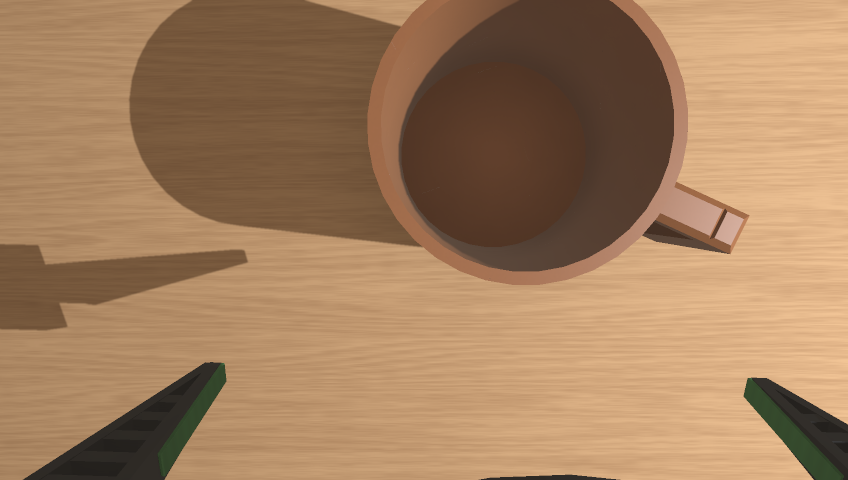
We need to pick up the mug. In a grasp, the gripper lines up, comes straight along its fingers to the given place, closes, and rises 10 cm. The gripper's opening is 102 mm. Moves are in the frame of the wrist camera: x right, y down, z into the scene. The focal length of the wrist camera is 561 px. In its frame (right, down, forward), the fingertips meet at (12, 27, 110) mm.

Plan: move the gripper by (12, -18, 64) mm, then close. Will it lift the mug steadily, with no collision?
No

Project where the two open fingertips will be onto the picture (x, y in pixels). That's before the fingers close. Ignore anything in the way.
(337, 264) and (666, 273)

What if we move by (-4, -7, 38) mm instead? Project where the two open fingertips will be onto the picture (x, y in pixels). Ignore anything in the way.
(262, 313) and (648, 324)
